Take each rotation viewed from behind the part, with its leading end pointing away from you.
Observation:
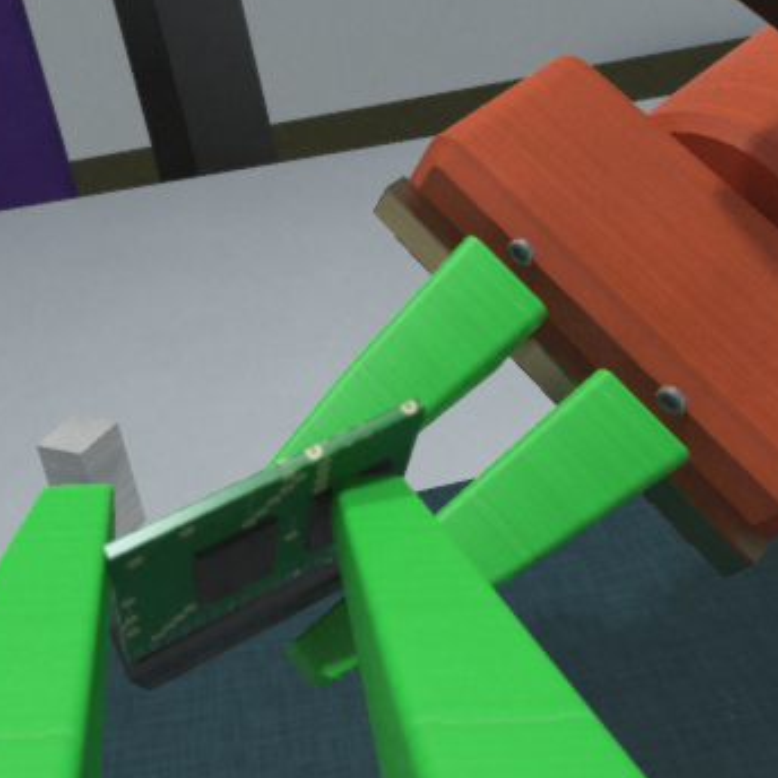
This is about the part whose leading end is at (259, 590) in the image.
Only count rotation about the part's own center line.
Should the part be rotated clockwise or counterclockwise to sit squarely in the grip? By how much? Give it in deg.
clockwise, 24°
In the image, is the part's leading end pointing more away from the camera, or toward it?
away
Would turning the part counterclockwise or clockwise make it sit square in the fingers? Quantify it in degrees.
clockwise, 24°
